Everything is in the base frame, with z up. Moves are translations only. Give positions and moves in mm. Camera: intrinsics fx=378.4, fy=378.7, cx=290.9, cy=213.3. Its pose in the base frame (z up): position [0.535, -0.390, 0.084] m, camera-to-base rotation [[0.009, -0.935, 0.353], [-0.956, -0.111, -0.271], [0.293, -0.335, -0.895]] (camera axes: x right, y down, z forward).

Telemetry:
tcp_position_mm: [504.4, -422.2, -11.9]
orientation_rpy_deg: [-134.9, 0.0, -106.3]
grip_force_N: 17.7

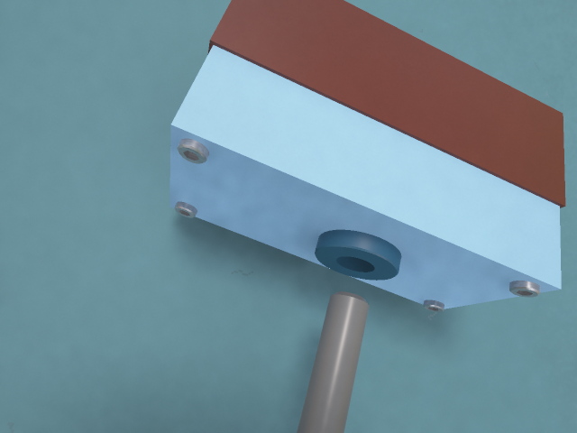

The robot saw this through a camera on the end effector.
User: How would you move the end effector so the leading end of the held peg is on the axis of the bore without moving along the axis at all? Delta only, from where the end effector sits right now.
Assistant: [0.2, 0.6, -0.3]
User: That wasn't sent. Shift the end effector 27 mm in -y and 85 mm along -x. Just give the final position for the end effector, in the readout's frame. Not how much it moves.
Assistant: [419.4, -449.2, -11.9]
